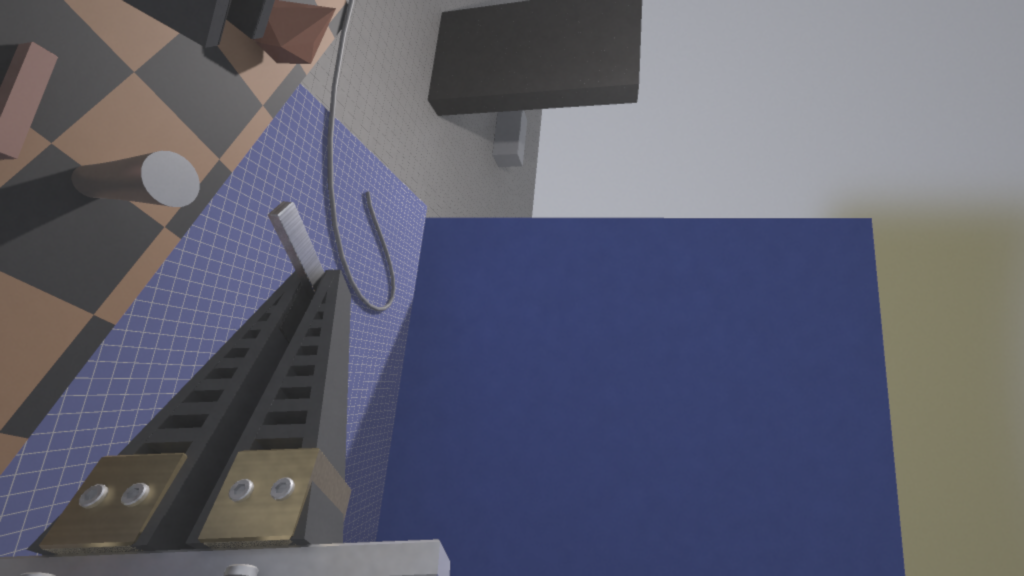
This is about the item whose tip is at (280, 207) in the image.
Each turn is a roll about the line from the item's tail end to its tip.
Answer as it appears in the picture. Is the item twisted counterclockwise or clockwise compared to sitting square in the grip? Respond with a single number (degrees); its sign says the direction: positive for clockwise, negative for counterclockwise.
14
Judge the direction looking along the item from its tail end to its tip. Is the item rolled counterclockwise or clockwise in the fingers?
Counterclockwise
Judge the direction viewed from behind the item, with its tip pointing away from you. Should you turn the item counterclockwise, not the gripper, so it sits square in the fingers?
No
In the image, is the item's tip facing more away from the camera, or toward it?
Toward
